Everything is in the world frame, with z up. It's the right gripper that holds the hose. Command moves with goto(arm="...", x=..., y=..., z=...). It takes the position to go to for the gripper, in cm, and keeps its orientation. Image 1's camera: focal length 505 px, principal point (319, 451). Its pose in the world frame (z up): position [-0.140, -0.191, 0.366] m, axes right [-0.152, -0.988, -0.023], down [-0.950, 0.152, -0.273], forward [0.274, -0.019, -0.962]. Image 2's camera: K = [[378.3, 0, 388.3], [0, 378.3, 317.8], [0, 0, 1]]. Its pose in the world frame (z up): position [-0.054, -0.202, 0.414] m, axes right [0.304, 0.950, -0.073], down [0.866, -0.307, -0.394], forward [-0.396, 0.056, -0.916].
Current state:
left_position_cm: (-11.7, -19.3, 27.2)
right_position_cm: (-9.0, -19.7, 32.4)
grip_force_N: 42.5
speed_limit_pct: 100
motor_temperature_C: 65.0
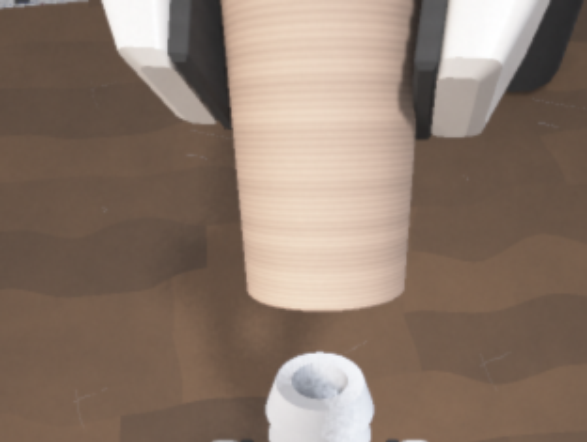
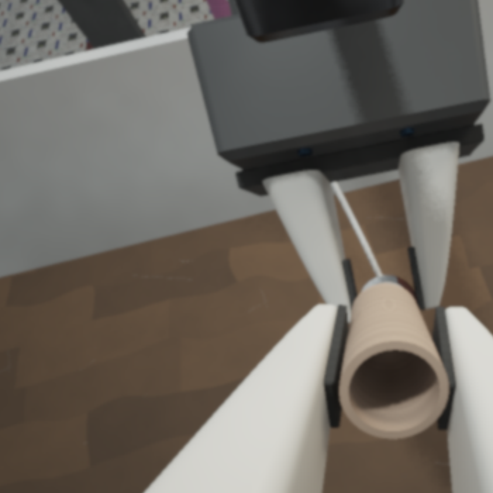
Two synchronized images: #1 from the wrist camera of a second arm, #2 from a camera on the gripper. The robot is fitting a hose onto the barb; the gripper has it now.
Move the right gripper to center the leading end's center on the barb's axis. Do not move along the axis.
goto(arm="right", x=-9.3, y=-19.6, z=32.5)
